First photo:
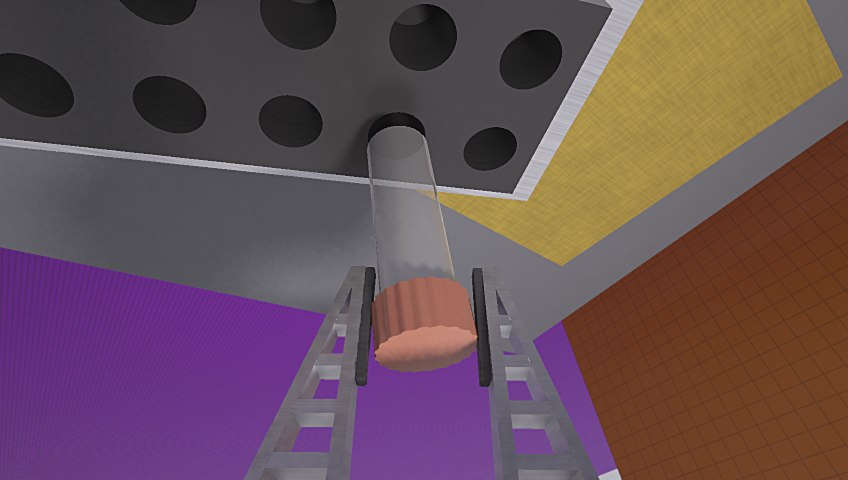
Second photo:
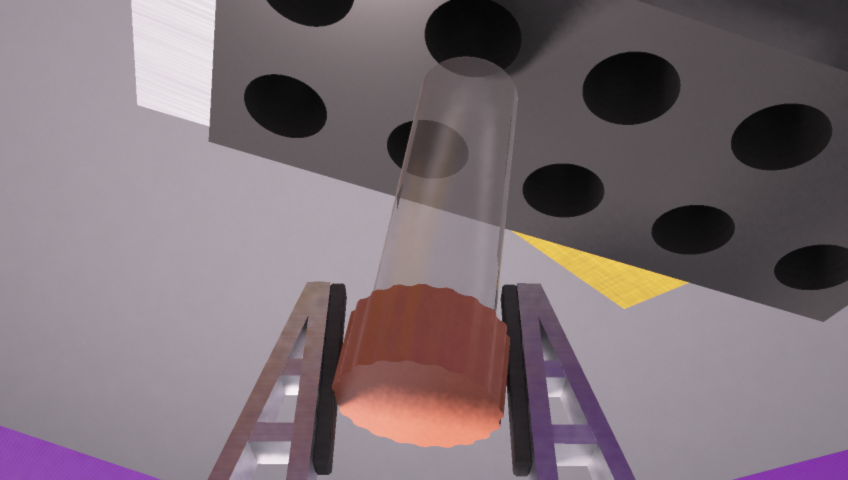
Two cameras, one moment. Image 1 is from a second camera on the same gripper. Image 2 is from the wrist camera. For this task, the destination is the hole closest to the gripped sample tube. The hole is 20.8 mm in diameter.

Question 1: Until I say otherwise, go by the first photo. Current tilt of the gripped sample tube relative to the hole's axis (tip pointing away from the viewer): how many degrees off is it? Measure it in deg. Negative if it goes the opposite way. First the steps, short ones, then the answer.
Tip at [397, 148]
50 mm back along its center line: [415, 272]
If it were straight, that would be at [416, 266]
The difference has a component of 5.9 px away from the viewer
At about 2.24 px/mm, that's 5.9 / 2.24 = 2.6 mm
Its back end leans asin(2.6 / 50) = 3° that way, so its tip points toward the viewer
Answer: -3

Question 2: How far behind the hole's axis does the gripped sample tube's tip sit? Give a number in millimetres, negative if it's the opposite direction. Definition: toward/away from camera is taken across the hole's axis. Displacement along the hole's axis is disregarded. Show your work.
The first photo: tip at [397, 148], hole at [396, 137]
The second photo: tip at [469, 94], hole at [472, 38]
Let g be the gap along the axis, d the offset away from the first photo's camera, and s the offset to the right in the first photo
s ≈ -0.5 mm
In the first photo it looks 3.6 mm out along the axis: 0.6 g + 0.8 d = 3.6
In the second photo it looks 11.1 mm out along the axis: 0.61 g - 0.78 d + 0.14 s = 11.1
Solving: g = 12.3 mm, d = -4.7 mm
Answer: -4.7
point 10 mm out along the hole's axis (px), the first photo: [399, 154]
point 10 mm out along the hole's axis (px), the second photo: [467, 69]
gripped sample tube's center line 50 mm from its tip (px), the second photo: [437, 284]
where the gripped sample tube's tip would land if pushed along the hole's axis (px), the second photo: [475, 56]
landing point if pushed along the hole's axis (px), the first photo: [393, 126]
